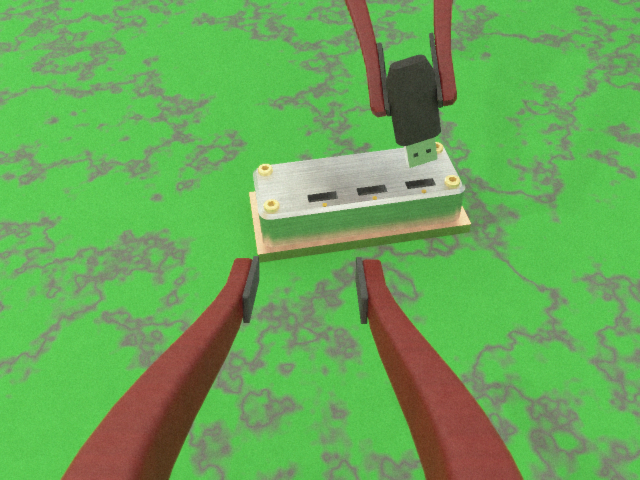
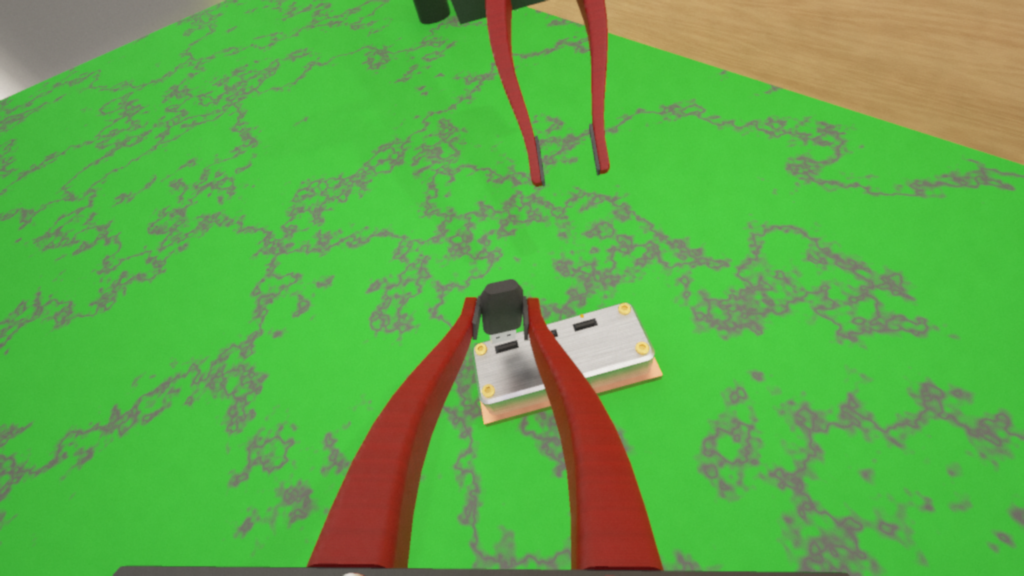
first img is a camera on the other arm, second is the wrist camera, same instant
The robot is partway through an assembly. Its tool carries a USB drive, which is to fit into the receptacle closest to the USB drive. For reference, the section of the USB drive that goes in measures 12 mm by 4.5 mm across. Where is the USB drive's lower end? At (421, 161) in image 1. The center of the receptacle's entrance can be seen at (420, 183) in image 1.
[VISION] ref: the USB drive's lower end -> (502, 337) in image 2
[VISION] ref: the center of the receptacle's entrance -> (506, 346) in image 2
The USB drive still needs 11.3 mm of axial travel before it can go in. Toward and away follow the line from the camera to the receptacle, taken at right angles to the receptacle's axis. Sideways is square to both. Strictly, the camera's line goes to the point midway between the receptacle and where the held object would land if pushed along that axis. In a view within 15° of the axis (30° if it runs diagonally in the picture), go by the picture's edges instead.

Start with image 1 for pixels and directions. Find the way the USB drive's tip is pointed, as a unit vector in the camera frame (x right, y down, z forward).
[0.22, 0.70, 0.67]
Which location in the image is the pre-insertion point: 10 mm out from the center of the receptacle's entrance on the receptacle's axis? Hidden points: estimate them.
(422, 164)
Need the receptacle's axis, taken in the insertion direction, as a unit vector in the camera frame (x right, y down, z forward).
[0.02, 0.69, 0.72]
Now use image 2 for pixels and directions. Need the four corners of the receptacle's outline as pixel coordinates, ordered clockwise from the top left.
(494, 346), (517, 339), (519, 347), (495, 354)
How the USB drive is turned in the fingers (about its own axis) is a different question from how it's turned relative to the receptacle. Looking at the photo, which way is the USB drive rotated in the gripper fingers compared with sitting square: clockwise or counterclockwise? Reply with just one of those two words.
counterclockwise
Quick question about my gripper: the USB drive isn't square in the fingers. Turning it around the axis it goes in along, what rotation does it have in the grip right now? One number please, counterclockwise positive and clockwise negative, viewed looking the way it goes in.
15°
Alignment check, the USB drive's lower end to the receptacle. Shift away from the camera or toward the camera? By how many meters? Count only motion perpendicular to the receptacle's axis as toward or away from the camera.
Away, 0.0008 m
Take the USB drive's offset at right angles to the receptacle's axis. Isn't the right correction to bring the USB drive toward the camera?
No
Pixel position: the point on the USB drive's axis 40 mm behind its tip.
(501, 292)
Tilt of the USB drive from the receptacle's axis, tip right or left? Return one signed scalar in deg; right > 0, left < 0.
-10
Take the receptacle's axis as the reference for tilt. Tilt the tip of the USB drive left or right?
Right
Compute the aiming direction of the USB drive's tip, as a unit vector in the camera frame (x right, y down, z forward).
[-0.01, 0.56, 0.83]
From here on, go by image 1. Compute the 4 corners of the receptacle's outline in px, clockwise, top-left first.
(404, 181), (432, 178), (436, 185), (407, 189)
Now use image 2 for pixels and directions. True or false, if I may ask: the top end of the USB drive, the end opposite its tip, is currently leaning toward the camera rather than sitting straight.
True
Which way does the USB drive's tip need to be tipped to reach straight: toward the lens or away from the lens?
Toward the lens, by 6°.
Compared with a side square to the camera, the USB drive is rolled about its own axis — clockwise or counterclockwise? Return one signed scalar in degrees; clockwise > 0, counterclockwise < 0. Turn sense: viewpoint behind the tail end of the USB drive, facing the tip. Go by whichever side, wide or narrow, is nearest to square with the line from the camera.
-13
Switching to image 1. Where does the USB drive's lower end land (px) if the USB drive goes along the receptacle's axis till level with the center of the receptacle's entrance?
(419, 182)
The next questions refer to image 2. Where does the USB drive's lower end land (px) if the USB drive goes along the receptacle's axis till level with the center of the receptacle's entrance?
(507, 348)
